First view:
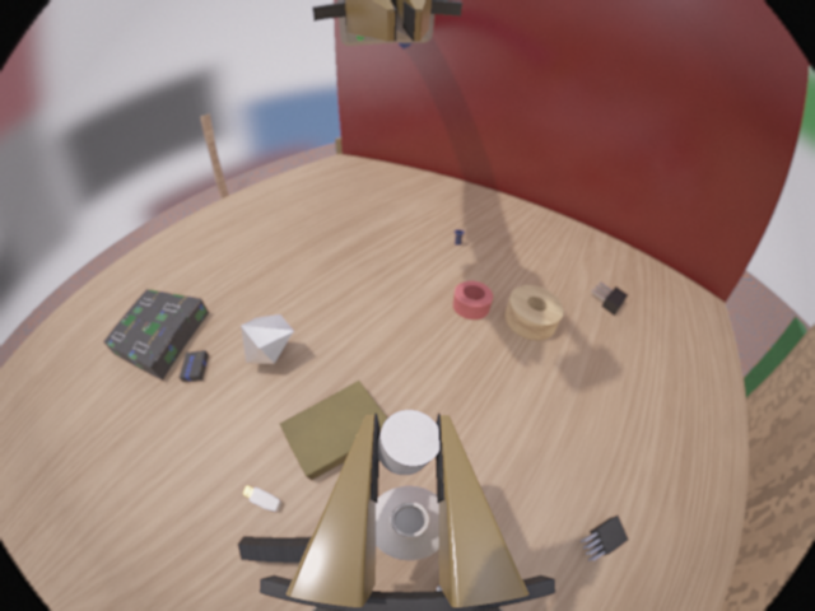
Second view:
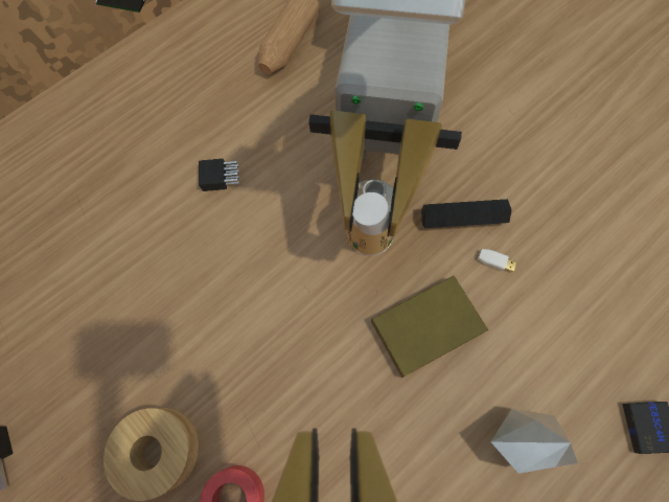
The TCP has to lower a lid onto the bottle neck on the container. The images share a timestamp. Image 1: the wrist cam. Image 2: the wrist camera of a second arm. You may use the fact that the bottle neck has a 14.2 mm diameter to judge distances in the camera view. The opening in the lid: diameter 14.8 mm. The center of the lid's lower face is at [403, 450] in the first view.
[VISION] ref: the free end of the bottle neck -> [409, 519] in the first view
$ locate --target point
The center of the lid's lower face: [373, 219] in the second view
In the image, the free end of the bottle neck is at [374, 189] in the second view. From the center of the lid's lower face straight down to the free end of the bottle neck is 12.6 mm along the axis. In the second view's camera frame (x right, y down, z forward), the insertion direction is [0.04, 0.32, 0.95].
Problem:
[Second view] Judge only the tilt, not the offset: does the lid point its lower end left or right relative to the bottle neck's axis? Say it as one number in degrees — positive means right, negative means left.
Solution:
11
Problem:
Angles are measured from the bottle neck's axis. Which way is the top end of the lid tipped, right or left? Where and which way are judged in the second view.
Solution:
It's tipped left.
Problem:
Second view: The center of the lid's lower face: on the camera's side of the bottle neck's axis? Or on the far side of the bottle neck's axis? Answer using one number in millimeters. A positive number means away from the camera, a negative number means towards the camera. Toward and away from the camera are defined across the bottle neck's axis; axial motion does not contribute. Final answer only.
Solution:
-24.4
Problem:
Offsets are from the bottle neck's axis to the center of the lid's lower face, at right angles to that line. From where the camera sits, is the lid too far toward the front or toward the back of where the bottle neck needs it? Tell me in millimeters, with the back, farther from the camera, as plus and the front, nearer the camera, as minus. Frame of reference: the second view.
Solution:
-24.4 mm
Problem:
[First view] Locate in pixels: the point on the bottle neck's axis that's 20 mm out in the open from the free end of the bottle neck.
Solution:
[410, 514]
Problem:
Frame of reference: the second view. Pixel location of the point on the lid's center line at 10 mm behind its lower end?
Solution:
[371, 212]
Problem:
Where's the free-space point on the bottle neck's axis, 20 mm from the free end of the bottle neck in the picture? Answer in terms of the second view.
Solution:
[376, 173]
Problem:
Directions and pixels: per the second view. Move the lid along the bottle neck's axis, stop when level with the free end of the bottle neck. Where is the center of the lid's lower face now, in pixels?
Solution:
[372, 227]
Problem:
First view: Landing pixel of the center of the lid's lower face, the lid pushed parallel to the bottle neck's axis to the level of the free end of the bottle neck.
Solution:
[403, 460]
